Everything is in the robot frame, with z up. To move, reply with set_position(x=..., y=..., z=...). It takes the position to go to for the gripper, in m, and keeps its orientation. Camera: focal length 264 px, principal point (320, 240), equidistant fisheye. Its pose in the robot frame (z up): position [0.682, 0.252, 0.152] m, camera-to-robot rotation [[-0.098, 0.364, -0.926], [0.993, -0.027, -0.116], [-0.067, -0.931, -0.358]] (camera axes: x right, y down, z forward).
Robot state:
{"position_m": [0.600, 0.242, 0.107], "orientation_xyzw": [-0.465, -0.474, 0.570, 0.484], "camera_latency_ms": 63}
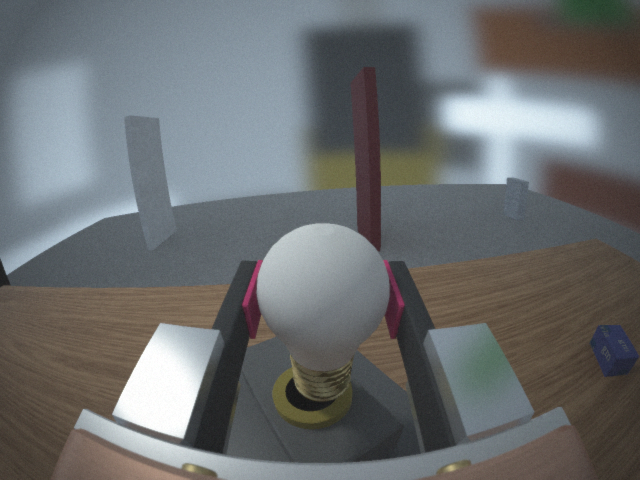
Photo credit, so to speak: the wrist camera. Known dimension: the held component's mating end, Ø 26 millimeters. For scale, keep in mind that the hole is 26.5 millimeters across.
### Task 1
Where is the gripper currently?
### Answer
[0.600, 0.242, 0.107]

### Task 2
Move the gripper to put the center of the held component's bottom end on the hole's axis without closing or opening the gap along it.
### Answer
set_position(x=0.598, y=0.236, z=0.107)
